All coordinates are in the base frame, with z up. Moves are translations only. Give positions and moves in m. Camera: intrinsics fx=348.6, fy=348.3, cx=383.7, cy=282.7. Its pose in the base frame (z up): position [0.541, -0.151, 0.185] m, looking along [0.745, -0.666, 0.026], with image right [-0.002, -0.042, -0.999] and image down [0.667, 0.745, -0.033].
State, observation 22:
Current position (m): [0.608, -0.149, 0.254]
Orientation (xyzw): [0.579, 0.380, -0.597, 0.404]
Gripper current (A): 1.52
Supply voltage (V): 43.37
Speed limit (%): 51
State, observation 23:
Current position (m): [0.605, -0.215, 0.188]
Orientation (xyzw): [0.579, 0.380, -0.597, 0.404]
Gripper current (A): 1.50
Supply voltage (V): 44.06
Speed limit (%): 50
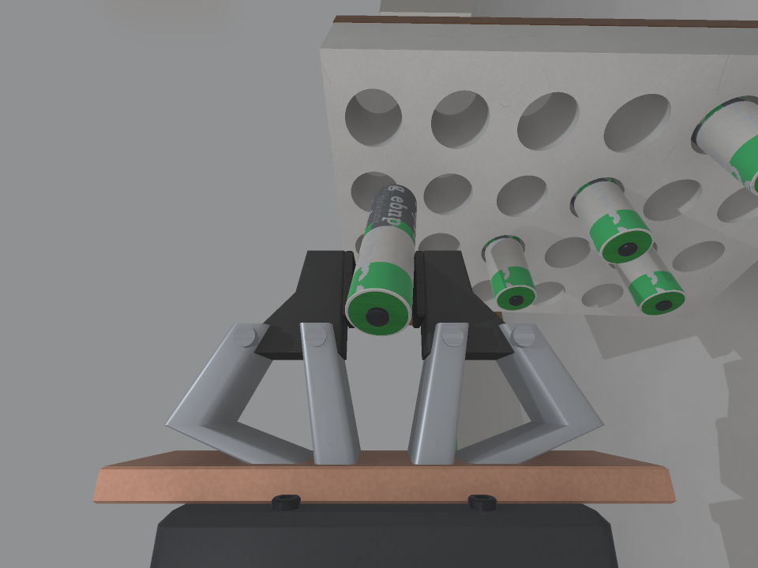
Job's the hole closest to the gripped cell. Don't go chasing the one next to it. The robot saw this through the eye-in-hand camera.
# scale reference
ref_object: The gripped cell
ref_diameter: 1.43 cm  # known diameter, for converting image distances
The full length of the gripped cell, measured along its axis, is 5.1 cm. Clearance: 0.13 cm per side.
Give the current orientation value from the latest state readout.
[0.579, 0.380, -0.597, 0.404]
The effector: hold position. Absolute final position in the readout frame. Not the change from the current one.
[0.605, -0.215, 0.188]
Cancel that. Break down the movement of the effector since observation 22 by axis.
[-0.003, -0.066, -0.066]
